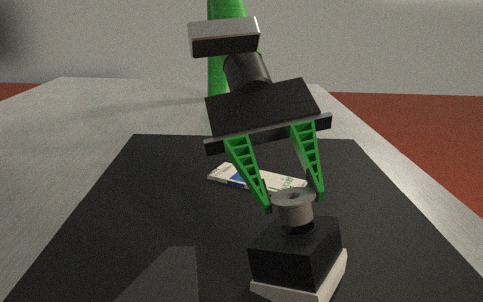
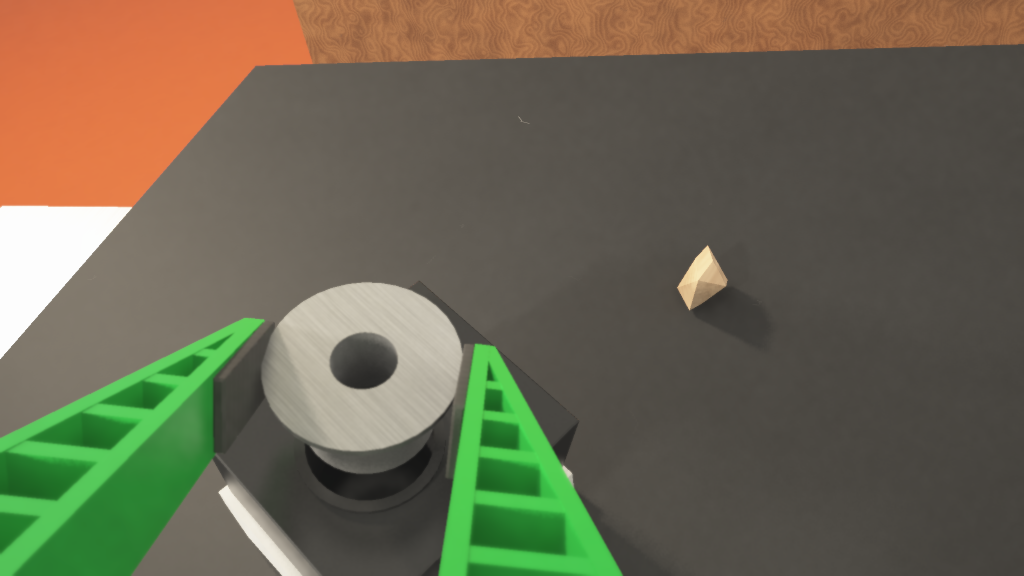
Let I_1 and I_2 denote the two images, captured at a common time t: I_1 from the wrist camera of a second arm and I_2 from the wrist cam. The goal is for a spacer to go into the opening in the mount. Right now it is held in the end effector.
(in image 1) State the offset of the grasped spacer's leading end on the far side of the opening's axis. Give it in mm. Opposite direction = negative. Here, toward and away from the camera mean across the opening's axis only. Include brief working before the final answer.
Image 1: leading end at (296, 218), opening at (297, 226)
Image 2: leading end at (369, 411), opening at (370, 438)
Let g be the gap along the axis, d the offset away from image 1's camera, and s the offset to the right in image 1
s ≈ 0.4 mm
In image 1 it looks 7.0 mm out along the axis: 0.9 g + 0.44 d = 7.0
In image 2 it looks 5.6 mm out along the axis: 0.43 g - 0.79 d + 0.43 s = 5.6
Solving: g = 8.8 mm, d = -2.1 mm
So: -2.1

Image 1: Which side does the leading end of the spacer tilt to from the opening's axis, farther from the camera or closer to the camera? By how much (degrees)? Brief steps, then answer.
If it were straight, the spacer would be seen about 65° from end-on
It's seen about 64° from end-on
Its back end leans 65 - 64 = 1° closer to the camera, so its leading end points farther from the camera
So: 1 degree farther

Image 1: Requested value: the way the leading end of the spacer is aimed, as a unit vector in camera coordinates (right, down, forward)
[0.20, 0.95, 0.25]

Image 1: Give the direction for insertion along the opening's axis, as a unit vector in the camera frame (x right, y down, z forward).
[0.20, 0.96, 0.22]

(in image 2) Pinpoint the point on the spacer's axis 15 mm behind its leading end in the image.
(365, 376)

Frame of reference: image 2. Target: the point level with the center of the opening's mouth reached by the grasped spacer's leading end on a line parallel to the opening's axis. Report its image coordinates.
(372, 429)

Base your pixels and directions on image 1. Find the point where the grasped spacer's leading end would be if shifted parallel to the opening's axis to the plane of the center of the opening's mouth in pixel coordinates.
(298, 227)

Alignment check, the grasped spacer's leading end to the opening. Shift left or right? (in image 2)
left

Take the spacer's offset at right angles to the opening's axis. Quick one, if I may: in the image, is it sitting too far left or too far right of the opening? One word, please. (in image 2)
right
